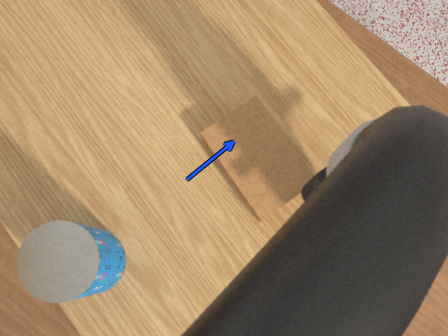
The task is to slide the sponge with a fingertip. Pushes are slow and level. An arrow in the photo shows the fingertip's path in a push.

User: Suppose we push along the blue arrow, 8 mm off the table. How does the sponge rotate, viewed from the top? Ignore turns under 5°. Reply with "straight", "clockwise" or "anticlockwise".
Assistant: clockwise
